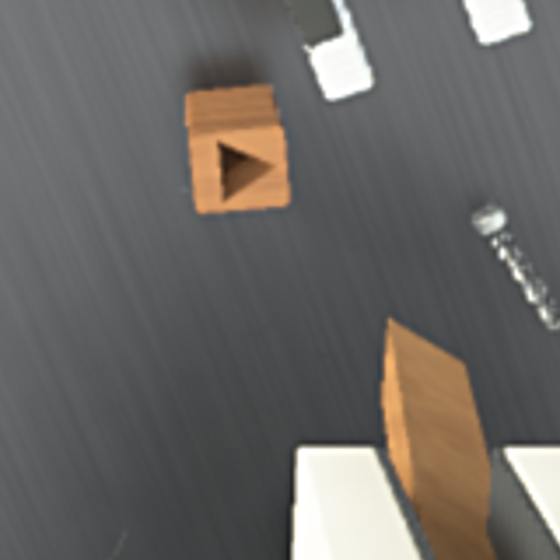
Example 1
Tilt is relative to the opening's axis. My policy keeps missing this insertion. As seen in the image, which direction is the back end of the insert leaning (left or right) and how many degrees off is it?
Left, 4 degrees
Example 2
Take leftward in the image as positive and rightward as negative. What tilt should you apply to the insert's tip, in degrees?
4°
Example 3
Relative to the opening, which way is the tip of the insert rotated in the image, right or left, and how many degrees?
Right, 4 degrees
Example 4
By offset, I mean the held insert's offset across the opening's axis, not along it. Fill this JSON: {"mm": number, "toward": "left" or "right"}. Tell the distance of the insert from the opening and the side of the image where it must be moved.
{"mm": 18.0, "toward": "left"}
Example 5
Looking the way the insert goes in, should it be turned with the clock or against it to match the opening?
Against it
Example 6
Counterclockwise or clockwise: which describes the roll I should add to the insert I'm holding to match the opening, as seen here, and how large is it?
Counterclockwise, 7°.
